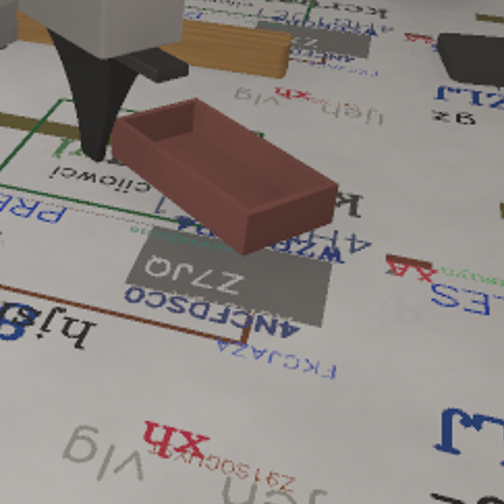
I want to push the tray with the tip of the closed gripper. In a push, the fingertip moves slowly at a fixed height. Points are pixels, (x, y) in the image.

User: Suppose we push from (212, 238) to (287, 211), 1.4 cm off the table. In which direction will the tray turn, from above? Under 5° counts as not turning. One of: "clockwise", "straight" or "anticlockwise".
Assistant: anticlockwise
